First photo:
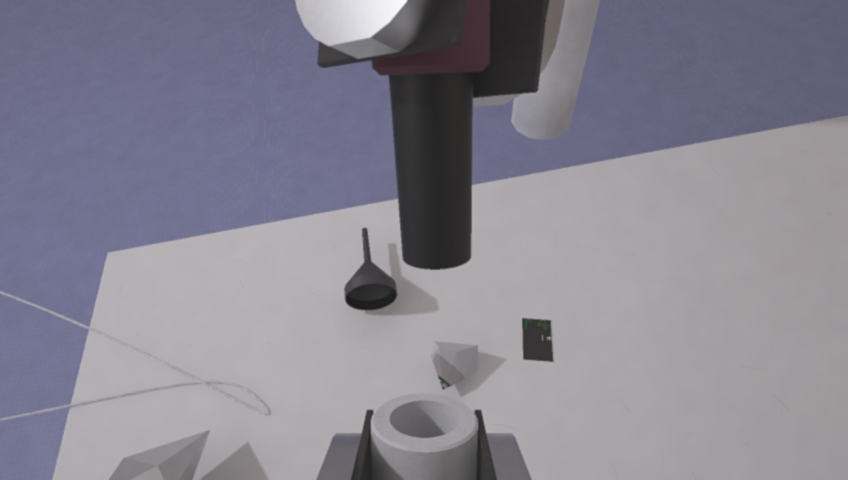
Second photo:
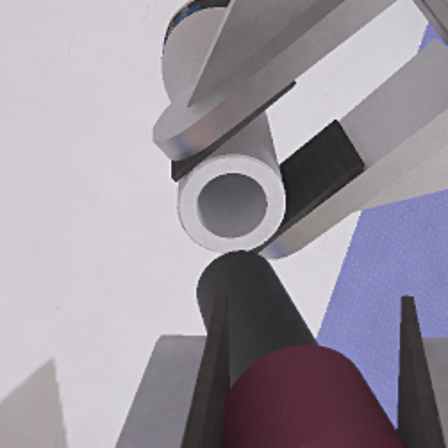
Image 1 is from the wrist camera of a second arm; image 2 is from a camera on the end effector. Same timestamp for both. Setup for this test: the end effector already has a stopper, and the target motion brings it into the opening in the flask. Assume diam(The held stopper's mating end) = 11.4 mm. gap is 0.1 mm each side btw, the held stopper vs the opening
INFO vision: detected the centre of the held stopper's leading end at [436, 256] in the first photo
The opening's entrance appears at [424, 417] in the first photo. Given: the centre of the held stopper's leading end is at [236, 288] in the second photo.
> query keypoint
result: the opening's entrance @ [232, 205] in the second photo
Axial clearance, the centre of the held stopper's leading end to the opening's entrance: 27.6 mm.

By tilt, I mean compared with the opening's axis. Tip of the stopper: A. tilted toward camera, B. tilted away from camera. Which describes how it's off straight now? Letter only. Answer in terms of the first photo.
B
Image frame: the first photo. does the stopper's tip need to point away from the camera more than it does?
no
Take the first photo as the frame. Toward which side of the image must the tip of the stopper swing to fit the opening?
Left
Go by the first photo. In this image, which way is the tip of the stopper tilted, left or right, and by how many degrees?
Right, 2.5 degrees
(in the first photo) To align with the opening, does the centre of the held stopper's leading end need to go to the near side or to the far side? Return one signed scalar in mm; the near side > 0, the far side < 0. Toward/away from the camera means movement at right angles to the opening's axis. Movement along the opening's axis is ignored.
-1
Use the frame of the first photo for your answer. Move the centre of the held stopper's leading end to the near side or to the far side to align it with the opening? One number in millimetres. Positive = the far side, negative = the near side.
1
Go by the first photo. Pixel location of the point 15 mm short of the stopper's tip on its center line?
[433, 160]
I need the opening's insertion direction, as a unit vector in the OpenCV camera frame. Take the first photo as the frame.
[-0.01, 0.99, 0.16]
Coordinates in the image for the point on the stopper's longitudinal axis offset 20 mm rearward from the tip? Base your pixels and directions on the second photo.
[275, 374]
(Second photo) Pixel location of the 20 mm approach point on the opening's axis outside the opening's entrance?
[237, 270]
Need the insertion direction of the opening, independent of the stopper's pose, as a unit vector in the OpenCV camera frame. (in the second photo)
[-0.13, -0.24, 0.96]
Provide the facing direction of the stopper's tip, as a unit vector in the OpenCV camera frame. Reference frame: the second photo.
[-0.29, -0.17, 0.94]
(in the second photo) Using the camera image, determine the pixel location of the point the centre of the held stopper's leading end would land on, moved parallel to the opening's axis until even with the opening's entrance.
[228, 195]
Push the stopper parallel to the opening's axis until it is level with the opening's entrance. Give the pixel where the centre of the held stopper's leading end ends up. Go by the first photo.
[435, 420]
